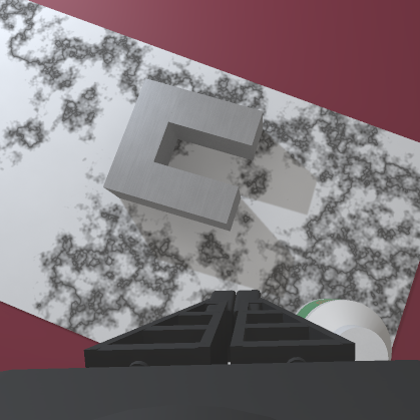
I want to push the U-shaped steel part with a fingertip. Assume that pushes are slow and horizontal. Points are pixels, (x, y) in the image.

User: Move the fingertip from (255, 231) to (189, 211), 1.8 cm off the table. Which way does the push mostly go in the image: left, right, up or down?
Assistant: left

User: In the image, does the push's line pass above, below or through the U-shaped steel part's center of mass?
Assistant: Below it

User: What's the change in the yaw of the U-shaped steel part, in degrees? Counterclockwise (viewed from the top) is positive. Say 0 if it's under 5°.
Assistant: -24
